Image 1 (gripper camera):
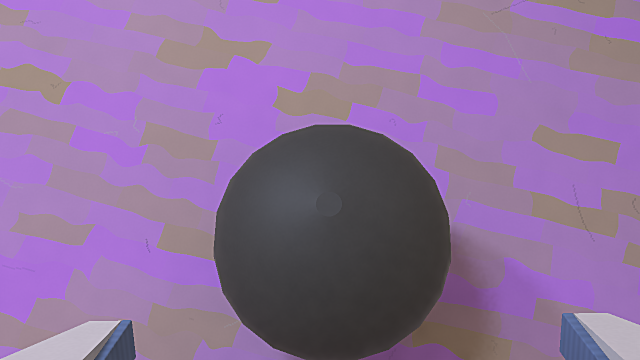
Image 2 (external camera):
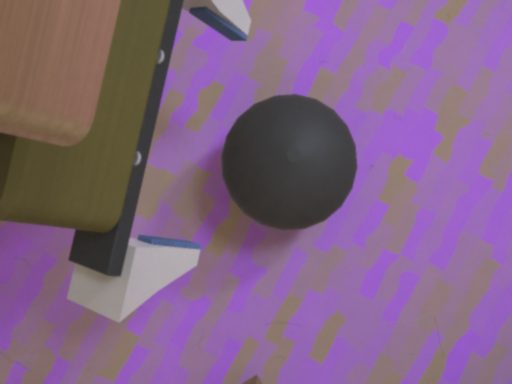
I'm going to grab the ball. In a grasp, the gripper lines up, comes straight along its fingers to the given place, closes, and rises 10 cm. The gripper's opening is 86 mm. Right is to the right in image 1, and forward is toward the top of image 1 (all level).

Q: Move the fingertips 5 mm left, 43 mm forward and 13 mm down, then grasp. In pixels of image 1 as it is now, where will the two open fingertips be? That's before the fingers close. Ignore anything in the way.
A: (151, 168) and (499, 159)

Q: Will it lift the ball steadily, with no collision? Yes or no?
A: No

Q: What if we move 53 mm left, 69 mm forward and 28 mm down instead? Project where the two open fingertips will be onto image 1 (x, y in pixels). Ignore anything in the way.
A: (7, 104) and (305, 96)

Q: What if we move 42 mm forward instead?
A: (154, 148) and (534, 138)
